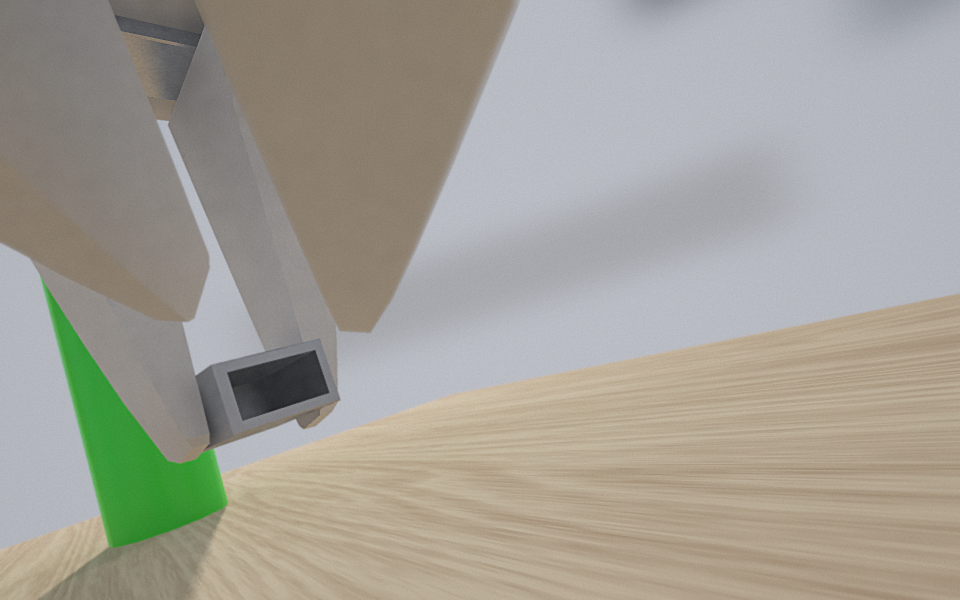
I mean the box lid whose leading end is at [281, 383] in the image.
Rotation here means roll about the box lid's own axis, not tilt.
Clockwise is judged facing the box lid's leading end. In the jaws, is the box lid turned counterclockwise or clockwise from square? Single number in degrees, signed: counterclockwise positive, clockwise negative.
4

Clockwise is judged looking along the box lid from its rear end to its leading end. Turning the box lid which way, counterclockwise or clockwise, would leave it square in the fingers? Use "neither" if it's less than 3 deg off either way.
Counterclockwise
